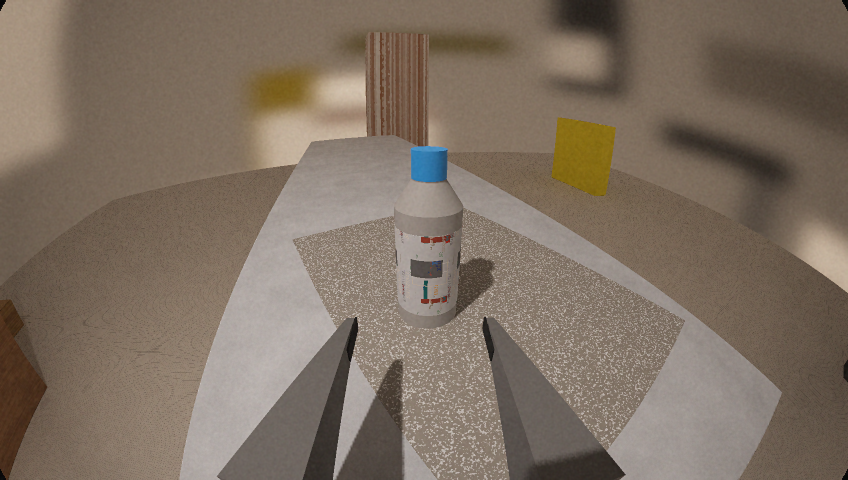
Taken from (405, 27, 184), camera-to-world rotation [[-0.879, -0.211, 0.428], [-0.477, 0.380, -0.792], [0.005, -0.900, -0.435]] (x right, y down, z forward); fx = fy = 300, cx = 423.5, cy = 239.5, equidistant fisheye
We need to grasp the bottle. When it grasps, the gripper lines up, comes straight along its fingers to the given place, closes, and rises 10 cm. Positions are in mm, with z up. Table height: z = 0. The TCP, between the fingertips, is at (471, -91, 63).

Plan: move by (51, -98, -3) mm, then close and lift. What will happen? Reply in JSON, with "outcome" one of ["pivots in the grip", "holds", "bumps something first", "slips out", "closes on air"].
{"outcome": "holds"}

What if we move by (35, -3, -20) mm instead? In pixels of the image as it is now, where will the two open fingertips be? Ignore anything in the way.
(326, 323) and (433, 326)

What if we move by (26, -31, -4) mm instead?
(357, 289) and (462, 289)

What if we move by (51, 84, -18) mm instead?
(218, 384) and (332, 404)

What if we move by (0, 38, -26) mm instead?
(324, 389) and (454, 393)

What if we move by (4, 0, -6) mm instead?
(354, 327) and (476, 327)

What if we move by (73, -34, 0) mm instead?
(315, 266) and (407, 267)

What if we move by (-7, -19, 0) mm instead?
(384, 309) and (502, 307)
